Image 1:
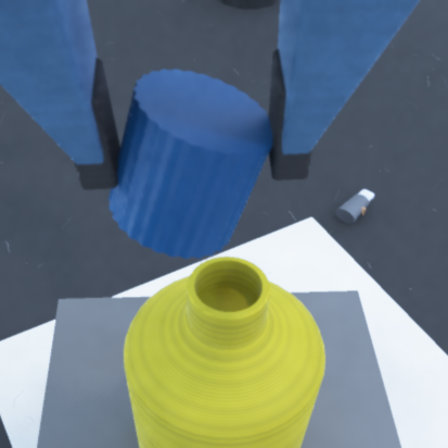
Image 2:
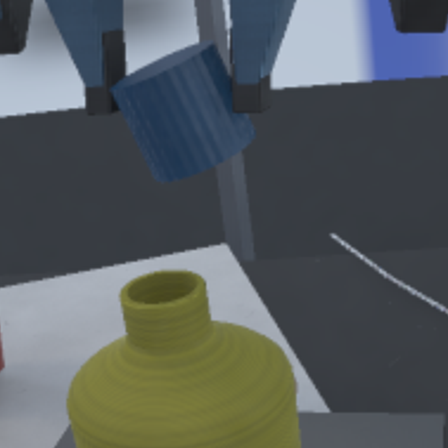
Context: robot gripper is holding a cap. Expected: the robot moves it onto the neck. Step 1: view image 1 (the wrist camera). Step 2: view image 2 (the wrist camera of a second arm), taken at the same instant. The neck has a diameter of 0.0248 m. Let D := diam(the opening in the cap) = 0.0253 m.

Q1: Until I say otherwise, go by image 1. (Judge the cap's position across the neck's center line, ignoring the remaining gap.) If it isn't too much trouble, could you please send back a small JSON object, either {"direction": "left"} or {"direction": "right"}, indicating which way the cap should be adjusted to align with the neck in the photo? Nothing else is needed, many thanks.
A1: {"direction": "right"}

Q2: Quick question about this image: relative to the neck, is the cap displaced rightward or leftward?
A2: It's displaced leftward.

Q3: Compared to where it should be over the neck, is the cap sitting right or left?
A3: left

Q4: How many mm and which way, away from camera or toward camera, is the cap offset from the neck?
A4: 8.9 mm toward the camera.

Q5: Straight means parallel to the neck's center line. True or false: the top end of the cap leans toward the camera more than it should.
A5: False

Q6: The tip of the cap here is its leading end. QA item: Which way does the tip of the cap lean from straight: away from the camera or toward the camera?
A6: The tip leans 4° toward the camera.

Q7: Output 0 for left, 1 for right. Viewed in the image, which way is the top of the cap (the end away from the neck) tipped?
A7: 1
